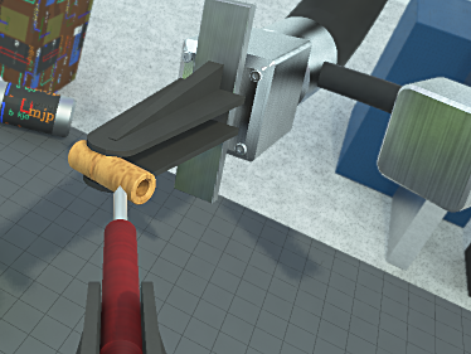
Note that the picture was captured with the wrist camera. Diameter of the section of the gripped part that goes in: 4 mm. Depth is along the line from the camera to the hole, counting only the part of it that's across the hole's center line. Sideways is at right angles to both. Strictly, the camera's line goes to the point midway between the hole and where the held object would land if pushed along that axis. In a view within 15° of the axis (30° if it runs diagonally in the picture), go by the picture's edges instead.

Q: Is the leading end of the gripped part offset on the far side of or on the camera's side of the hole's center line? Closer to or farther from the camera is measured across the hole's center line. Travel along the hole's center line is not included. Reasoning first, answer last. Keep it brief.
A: Tip at [120, 186], hole at [144, 189]
Gap along the axis ≈ 0.3 mm
Pushed straight in, it lands at [119, 186]
Its miss has a component of 23.5 px towards the camera
Scale that way ≈ 2.02 px/mm
Offset = 23.5 / 2.02 = 11.6 mm
Answer: Camera's side

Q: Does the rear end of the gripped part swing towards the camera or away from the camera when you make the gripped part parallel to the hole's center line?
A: Away

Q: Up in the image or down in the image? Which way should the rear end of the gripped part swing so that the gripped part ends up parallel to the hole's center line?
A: Up
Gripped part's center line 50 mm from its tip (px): [120, 288]
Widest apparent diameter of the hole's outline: 19 px
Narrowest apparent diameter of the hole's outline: 11 px
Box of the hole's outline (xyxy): [137, 180, 150, 198]
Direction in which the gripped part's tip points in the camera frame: [0.04, -0.41, 0.91]
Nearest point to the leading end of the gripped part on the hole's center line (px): [145, 189]
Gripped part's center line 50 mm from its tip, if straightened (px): [258, 263]
